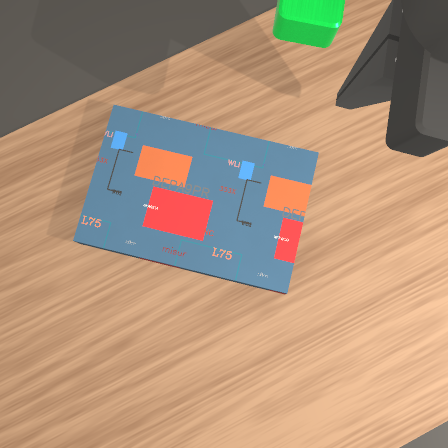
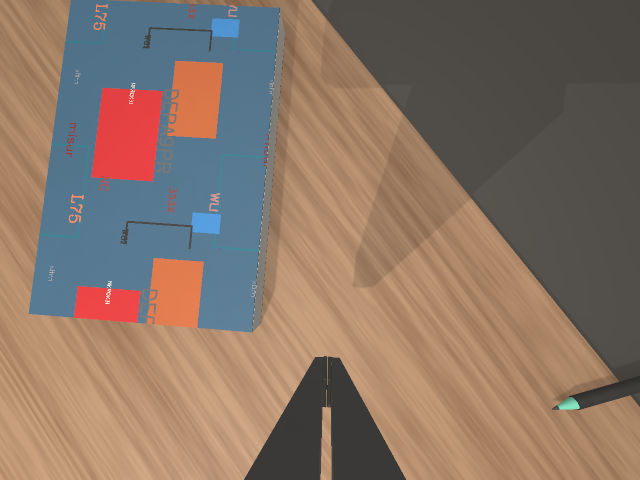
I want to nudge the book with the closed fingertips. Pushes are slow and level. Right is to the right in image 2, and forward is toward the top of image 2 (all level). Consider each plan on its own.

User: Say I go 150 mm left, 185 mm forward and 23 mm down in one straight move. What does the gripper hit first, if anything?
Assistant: The book

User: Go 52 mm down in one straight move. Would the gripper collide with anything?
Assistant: Yes

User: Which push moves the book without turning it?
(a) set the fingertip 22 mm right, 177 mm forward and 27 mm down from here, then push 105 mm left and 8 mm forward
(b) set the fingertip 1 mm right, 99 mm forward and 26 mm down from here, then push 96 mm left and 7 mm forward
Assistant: (b)

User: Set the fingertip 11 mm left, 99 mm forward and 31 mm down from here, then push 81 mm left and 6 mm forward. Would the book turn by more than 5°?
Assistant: No.

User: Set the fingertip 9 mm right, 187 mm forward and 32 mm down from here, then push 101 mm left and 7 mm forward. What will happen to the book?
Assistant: It slides, and turns counterclockwise by about 30° (seen from above).

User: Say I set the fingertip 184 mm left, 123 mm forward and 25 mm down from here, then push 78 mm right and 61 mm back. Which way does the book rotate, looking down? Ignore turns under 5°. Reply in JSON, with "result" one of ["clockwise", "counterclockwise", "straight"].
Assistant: {"result": "counterclockwise"}

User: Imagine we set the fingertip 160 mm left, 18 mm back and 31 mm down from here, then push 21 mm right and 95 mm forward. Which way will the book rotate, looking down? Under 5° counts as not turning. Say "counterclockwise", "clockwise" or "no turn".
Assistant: clockwise

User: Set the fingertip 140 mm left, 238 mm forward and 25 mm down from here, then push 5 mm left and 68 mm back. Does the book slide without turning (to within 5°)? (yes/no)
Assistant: no

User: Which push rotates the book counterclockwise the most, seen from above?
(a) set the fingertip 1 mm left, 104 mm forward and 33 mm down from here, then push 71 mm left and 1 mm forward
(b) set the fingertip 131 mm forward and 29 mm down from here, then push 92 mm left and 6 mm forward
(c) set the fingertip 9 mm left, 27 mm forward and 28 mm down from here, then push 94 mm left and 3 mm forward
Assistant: (b)

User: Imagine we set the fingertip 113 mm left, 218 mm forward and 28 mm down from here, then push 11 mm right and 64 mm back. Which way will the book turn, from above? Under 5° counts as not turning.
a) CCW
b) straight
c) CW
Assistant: b

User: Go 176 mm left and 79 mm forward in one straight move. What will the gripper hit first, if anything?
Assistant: Nothing

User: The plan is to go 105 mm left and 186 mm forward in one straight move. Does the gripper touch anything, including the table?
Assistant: No
